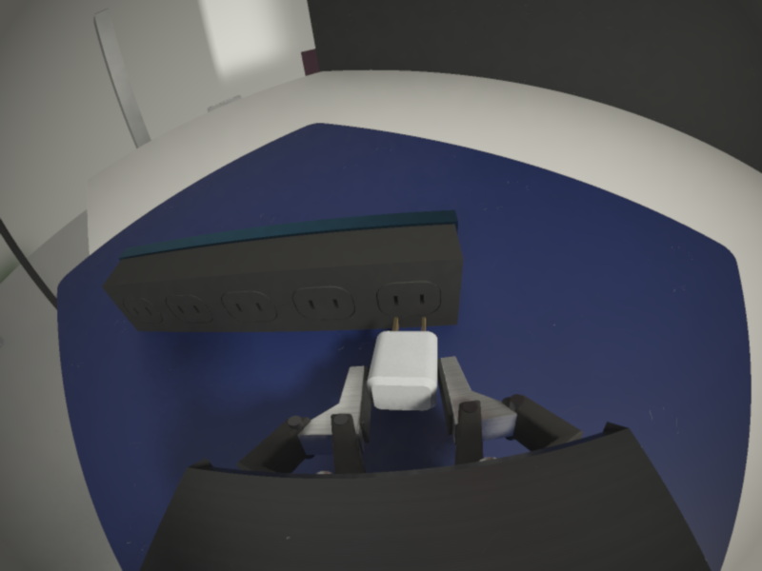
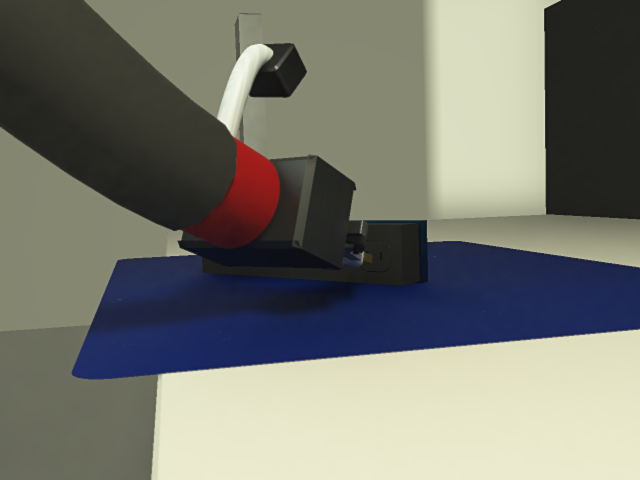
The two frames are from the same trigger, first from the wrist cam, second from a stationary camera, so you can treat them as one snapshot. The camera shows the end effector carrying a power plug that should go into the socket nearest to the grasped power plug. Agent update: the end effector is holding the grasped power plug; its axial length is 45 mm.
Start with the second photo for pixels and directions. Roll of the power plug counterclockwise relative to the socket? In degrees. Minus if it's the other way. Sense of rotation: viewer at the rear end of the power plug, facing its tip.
0

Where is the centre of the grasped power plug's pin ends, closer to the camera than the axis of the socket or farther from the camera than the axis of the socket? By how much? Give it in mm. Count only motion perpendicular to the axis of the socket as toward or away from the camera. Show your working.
The second photo: tip at (365, 258), socket at (374, 256)
The first photo: tip at (410, 321), socket at (409, 300)
Let g be the gap along the axis, d the offset away from the second photo's camera, and s the offset downward in the second photo
s ≈ 0.7 mm
In the second photo it looks 7.1 mm out along the axis: 0.55 g + 0.83 d = 7.1
In the first photo it looks 10.1 mm out along the axis: 0.74 g + 0.14 d + 0.66 s = 10.1
Solving: g = 13.0 mm, d = -0.1 mm
=> 0.1 mm closer

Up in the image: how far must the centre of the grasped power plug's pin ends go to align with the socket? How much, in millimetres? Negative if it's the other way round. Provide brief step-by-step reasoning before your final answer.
Tip at (365, 258), socket at (374, 256)
Gap along the axis ≈ 13.1 mm
Pushed straight in, it lands at (374, 257)
Its miss has a component of 0.9 px down in the image
Scale that way ≈ 1.28 px/mm
Offset = 0.9 / 1.28 = 0.7 mm
=> 0.7
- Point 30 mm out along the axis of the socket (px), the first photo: (410, 351)
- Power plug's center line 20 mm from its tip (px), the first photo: (407, 351)
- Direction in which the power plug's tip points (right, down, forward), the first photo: [0.14, -0.51, 0.85]
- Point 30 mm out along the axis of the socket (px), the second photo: (352, 260)
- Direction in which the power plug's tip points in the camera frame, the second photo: [0.66, 0.16, 0.73]
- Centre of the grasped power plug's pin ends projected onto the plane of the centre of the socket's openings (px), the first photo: (409, 301)
